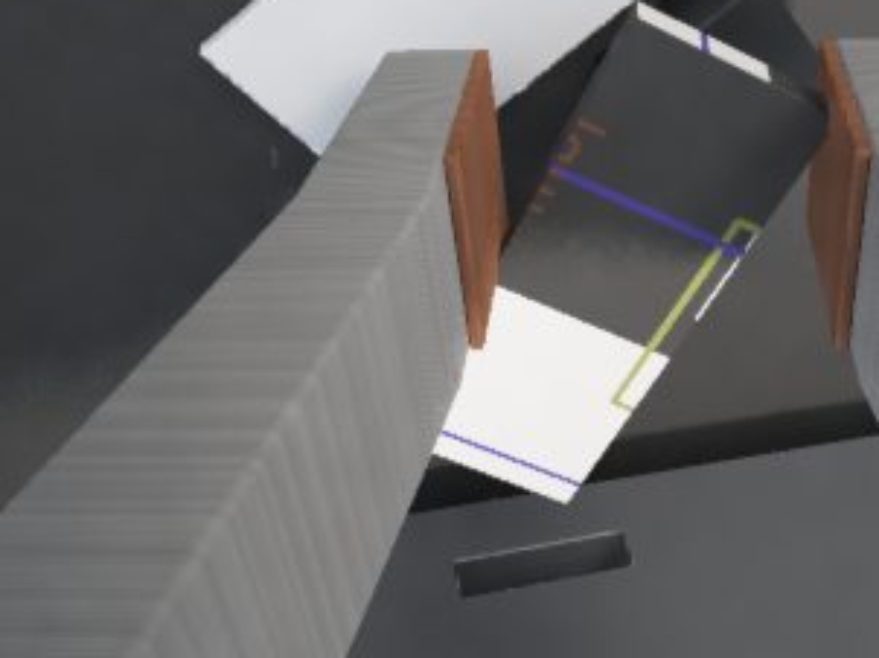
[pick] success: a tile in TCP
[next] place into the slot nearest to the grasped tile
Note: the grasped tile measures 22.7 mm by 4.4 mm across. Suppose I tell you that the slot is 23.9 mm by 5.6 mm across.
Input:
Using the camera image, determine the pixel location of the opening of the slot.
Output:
(544, 562)
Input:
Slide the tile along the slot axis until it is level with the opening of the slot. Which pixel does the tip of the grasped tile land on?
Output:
(483, 572)
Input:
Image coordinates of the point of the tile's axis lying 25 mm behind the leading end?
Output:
(573, 320)
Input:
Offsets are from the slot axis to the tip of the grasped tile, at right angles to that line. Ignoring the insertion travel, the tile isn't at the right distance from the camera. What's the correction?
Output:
Move it farther from the camera.
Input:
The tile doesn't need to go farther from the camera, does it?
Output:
Yes, it does.
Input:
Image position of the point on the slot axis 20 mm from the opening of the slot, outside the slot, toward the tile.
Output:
(550, 461)
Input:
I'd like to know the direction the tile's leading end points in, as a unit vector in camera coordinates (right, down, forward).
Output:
[-0.45, 0.76, 0.47]
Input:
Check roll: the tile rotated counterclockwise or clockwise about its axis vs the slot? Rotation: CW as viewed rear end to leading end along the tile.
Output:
clockwise
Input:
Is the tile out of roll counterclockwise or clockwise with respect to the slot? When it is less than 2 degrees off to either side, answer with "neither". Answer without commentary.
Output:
clockwise
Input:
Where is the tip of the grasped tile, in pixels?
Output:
(485, 459)
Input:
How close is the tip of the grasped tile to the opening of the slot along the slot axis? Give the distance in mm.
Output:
22.2 mm
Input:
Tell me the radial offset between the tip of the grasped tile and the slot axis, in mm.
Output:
8.5
